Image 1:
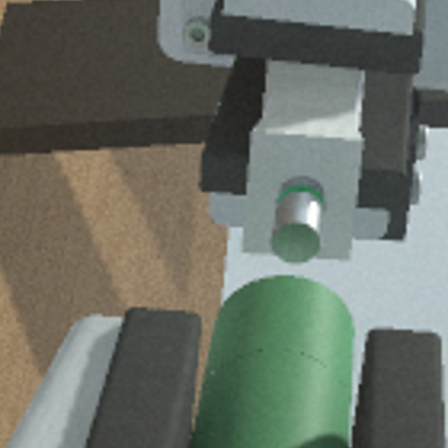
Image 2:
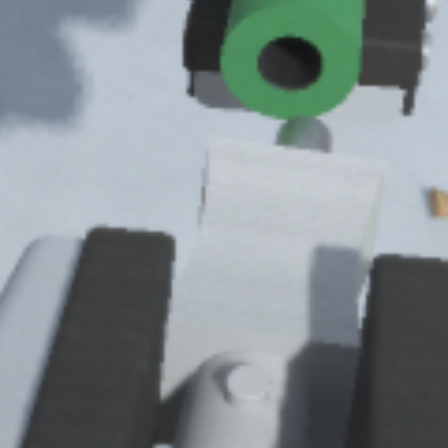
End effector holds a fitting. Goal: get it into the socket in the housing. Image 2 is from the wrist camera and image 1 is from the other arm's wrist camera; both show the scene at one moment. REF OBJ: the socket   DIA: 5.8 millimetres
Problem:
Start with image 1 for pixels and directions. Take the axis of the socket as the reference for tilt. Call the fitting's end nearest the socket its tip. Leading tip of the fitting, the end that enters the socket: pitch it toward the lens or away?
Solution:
Away
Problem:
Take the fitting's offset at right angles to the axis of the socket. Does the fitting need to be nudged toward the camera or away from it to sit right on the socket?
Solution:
Away from it
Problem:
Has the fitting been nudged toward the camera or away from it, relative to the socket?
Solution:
Toward it
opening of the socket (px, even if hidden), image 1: (284, 333)
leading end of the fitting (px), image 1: (296, 243)
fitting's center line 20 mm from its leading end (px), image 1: (307, 145)
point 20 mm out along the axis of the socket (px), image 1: (299, 206)
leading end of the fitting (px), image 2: (305, 137)
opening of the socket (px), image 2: (290, 63)
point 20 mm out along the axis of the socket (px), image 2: (270, 209)
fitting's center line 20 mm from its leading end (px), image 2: (269, 306)
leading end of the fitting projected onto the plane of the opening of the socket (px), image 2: (313, 65)
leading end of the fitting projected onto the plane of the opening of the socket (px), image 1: (287, 314)
